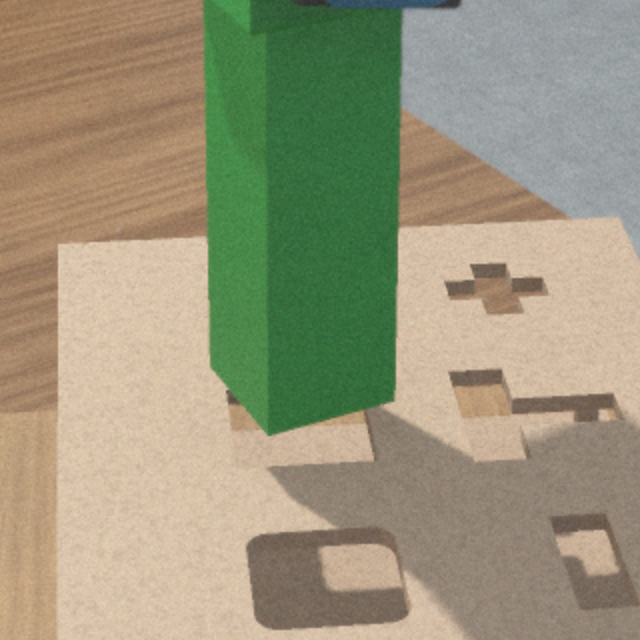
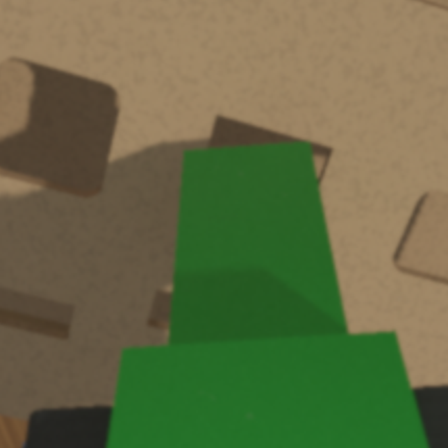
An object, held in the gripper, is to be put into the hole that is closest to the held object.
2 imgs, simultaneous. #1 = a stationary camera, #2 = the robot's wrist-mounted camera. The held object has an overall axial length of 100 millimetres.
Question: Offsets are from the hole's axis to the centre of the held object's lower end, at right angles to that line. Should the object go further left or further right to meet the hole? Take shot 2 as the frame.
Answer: right
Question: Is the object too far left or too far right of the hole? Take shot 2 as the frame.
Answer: left
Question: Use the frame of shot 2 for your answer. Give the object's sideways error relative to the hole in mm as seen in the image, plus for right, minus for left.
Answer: -2 mm
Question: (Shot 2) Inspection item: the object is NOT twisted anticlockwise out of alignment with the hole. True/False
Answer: False
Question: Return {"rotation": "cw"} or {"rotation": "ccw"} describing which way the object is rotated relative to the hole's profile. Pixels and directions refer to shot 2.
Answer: {"rotation": "ccw"}
